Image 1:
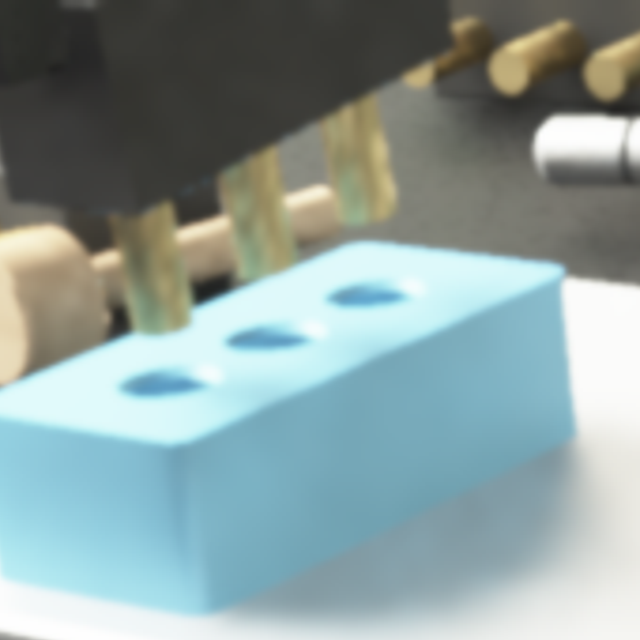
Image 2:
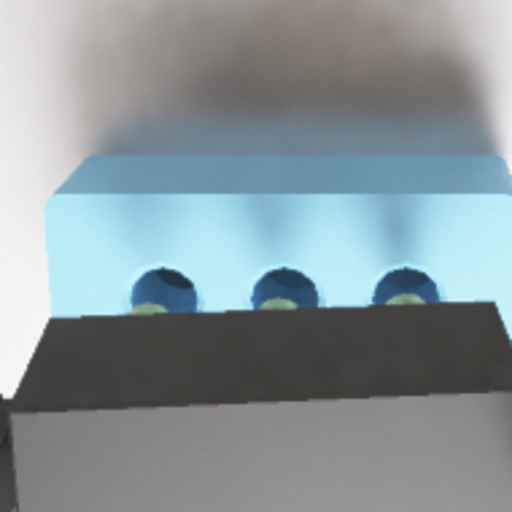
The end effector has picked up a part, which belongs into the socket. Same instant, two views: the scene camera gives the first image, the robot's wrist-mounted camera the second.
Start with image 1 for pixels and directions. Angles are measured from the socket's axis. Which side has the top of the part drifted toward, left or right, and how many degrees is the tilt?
Left, 4°

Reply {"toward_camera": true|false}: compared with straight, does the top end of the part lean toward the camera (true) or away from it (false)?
{"toward_camera": true}

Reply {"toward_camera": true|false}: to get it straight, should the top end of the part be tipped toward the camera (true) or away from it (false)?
{"toward_camera": false}

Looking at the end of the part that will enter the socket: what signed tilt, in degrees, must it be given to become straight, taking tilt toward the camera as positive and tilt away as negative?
4°
